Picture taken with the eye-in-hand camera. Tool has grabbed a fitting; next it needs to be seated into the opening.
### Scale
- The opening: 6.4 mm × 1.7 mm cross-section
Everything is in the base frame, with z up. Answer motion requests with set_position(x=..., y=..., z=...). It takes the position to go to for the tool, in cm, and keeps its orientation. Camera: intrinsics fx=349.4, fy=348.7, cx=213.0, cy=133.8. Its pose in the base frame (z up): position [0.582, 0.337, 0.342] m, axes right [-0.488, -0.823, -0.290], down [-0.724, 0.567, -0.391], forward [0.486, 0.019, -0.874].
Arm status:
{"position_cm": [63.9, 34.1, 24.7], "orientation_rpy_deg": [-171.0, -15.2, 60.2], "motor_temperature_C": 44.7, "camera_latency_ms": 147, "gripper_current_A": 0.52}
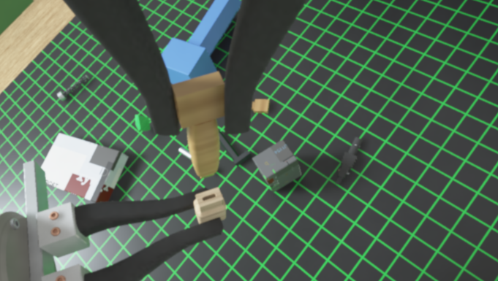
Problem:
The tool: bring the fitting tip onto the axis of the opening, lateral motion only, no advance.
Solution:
set_position(x=63.9, y=34.1, z=24.7)
